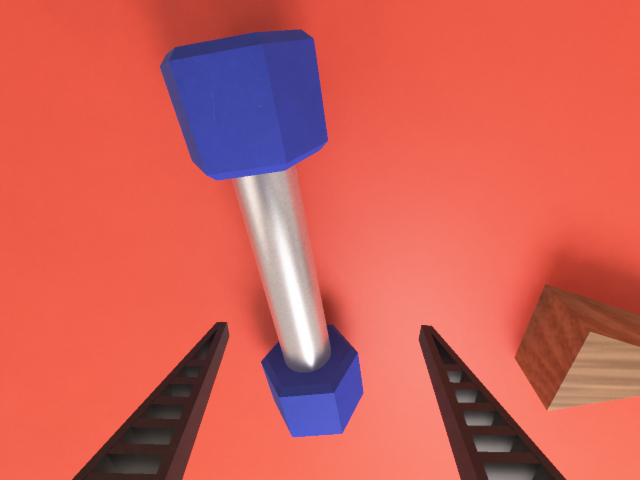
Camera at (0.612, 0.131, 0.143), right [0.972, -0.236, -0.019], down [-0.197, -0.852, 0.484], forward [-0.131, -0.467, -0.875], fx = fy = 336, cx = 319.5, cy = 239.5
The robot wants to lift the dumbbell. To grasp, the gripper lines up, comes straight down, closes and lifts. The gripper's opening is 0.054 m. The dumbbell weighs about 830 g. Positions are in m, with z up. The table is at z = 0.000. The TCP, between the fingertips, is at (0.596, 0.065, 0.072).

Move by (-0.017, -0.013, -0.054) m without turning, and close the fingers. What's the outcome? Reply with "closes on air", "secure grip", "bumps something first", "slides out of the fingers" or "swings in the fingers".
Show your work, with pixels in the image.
Open fingertips: (234, 270) and (355, 272)
Their height above the table: 0.018 m
Way in: clear.
The fingers overlap it by 0.015 m from their tips.
Width at the pads: 0.024 m
Once gripped, the pads press on it about 10° from head-on.
Weight: about 830 g
Center of mass: (288, 271), 0.002 m horizontally from the middle of where it's gripped
The pads can hold that.
Answer: secure grip
